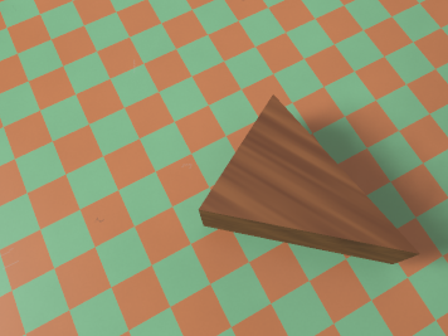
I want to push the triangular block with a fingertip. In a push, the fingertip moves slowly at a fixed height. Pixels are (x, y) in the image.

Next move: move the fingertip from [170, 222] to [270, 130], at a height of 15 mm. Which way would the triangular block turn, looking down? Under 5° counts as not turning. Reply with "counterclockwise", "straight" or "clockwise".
clockwise
